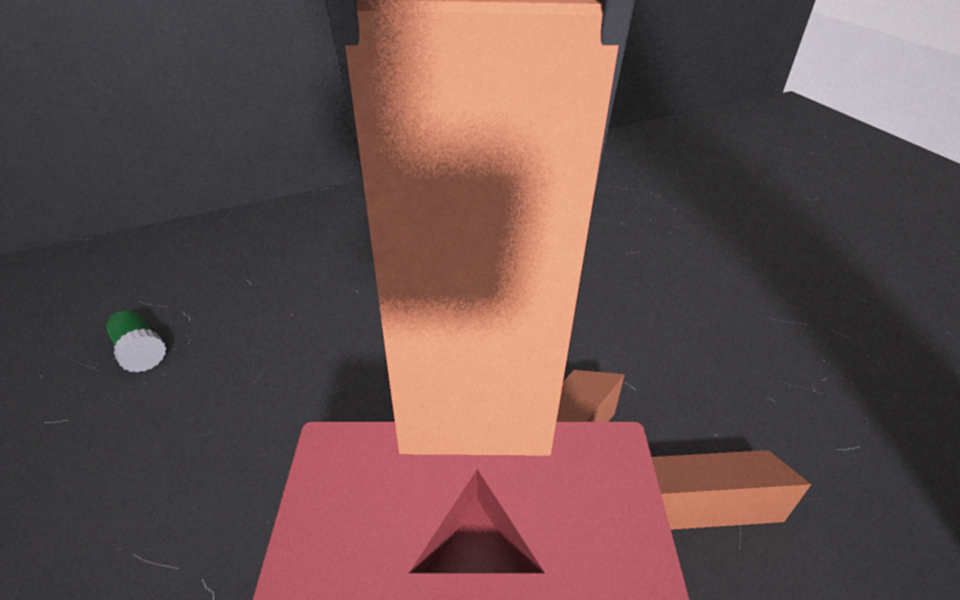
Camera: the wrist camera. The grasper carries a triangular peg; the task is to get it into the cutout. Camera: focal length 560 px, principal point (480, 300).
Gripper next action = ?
It's lined up and straight, so guide it straight in.
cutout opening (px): (476, 534)
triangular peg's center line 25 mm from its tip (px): (476, 362)
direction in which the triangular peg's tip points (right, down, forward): [-0.02, 0.76, 0.65]
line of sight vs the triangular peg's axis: 37 degrees
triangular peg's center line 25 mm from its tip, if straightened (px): (474, 363)
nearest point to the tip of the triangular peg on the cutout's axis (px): (476, 425)
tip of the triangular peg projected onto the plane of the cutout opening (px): (476, 531)
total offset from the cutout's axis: 1.2 mm
